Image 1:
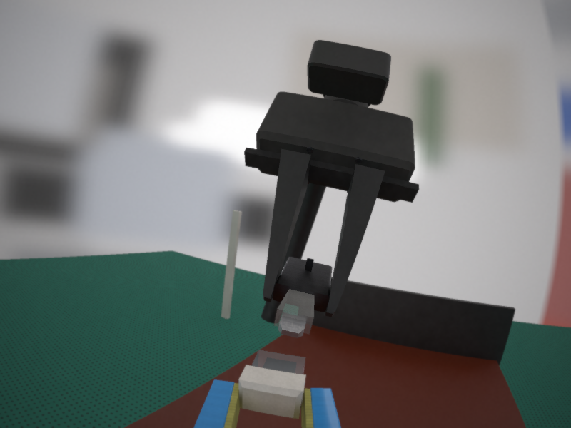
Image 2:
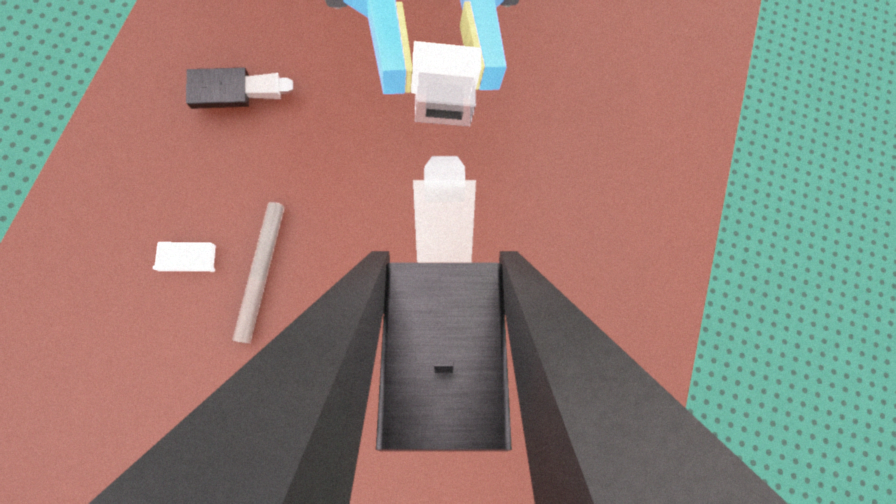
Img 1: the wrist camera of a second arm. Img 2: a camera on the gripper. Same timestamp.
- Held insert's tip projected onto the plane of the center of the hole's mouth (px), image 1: (282, 357)
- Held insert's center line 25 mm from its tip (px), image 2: (444, 233)
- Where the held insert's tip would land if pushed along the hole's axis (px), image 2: (445, 107)
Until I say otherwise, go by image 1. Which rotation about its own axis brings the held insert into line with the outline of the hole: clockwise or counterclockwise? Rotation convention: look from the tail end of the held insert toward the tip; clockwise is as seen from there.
Clockwise
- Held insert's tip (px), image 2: (444, 159)
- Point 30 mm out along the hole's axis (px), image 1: (292, 328)
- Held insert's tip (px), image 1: (289, 333)
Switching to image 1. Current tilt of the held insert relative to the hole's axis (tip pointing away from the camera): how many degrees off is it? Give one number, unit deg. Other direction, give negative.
+2
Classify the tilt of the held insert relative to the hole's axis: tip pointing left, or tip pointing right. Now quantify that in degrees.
1° right
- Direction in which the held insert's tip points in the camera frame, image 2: [0.00, -0.91, 0.42]
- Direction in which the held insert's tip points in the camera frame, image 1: [-0.17, 0.21, -0.96]
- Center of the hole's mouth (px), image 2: (444, 114)
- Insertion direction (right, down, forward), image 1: [-0.18, 0.16, -0.97]
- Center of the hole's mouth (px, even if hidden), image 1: (281, 363)
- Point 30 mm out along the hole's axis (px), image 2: (443, 196)
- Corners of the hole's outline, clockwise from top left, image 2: (426, 108), (463, 111), (461, 120), (425, 117)
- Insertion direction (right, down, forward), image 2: [0.01, -0.93, 0.38]
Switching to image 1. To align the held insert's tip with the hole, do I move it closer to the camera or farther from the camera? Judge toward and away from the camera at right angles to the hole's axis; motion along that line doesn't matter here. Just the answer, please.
Farther
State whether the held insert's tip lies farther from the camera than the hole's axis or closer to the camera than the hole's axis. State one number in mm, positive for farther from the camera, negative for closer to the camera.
-3.3
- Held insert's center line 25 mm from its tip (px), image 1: (297, 307)
